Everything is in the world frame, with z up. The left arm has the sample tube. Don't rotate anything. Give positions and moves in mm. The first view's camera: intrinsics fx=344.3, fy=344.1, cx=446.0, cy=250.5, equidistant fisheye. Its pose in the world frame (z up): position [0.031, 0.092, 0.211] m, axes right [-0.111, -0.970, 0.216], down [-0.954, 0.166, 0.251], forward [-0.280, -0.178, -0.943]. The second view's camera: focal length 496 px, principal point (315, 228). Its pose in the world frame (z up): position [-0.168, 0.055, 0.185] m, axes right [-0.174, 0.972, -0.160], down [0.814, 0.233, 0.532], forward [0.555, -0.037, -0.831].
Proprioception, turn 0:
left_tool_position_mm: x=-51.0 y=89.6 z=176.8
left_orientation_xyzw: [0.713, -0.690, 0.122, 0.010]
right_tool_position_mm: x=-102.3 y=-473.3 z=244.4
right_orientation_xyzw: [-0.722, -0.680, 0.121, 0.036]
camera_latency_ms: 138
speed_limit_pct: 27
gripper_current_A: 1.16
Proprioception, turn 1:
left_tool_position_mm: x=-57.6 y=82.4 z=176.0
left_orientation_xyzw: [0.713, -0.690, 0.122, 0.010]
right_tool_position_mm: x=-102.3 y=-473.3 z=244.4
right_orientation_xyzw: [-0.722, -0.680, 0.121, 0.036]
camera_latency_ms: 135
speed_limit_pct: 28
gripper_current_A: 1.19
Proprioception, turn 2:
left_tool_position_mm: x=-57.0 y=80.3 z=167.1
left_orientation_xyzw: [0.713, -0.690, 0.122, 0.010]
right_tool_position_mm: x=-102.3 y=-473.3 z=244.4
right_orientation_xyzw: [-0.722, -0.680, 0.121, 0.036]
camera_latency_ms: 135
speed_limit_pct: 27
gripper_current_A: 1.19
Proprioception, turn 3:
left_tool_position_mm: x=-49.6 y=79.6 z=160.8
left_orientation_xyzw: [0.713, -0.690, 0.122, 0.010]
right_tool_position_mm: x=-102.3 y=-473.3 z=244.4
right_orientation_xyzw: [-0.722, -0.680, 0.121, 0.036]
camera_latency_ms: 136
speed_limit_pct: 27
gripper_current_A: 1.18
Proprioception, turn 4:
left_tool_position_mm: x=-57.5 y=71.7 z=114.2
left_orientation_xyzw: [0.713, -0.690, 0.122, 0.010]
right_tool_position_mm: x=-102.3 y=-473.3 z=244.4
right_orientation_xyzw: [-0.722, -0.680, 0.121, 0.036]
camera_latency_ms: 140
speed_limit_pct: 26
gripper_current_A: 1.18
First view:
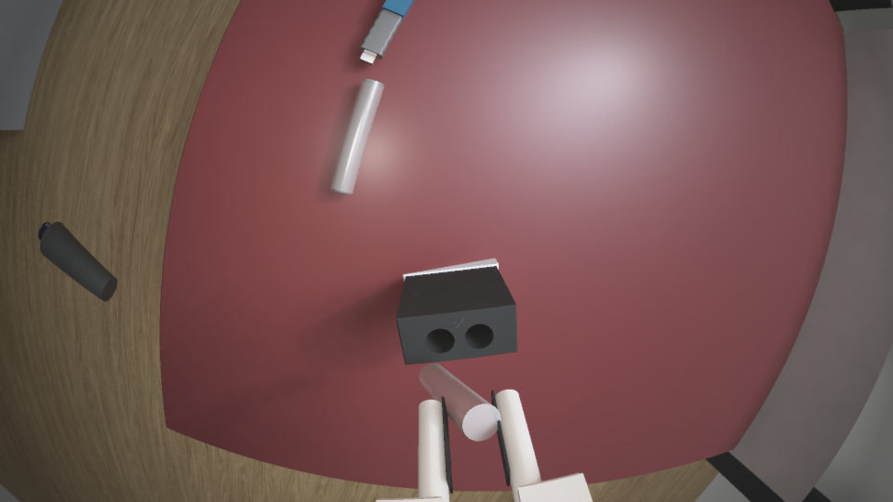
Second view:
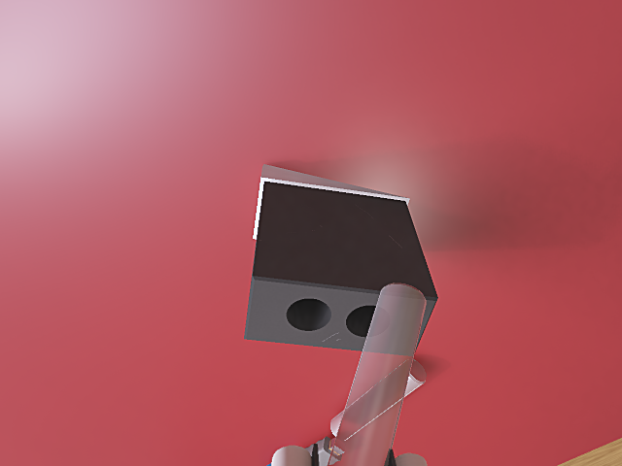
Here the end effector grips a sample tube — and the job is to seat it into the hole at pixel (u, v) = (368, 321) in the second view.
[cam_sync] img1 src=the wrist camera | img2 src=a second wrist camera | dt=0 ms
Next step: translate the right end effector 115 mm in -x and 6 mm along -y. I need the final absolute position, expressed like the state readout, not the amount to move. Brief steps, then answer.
Now at x=-102.3 y=-473.3 z=244.4
Move by x=-115.0 y=-6.0 z=0.0
x: -102.3 - 115.0 = -217.3
y: -473.3 - 6.0 = -479.3
z: 244.4 + 0.0 = 244.4
Answer: x=-217.3 y=-479.3 z=244.4
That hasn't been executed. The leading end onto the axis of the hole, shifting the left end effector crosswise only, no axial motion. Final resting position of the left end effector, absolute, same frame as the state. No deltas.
x=-40.5 y=65.5 z=115.4
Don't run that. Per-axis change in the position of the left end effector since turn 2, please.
x=-0.5 y=-8.6 z=-52.9
